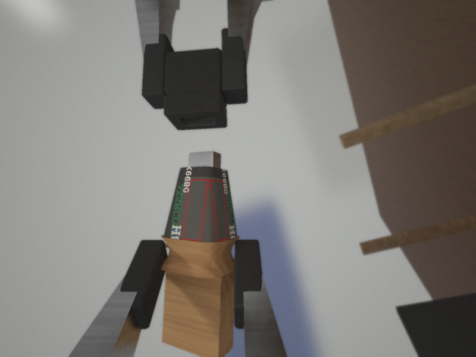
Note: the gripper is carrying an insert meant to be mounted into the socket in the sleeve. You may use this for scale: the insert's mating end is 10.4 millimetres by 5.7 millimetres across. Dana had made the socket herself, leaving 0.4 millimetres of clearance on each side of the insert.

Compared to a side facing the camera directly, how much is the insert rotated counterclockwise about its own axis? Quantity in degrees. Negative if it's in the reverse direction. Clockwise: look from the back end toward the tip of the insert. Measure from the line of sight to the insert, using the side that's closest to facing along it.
+35
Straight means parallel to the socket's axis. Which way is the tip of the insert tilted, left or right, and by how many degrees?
Right, 2 degrees
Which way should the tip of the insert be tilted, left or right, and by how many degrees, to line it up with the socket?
Left, 2 degrees
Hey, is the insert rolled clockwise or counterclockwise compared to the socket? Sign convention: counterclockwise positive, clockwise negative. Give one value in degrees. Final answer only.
+22
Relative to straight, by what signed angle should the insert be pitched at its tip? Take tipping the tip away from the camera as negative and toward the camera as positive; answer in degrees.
-6°
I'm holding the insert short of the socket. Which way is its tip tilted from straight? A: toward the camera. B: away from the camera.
A
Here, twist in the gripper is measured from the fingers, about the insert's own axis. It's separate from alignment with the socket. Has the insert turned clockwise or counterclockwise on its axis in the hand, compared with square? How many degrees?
counterclockwise, 27 deg
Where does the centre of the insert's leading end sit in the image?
(205,153)
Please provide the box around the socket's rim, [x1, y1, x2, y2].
[178, 116, 215, 126]
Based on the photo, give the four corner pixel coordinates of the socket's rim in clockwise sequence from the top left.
(178,118), (211,116), (215,124), (184,126)
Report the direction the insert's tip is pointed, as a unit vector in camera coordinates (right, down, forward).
[0.03, -1.00, 0.09]
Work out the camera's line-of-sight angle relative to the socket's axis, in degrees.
66 deg
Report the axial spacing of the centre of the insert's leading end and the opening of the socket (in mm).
11.1 mm
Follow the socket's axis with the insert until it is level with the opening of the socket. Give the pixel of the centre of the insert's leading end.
(205,123)
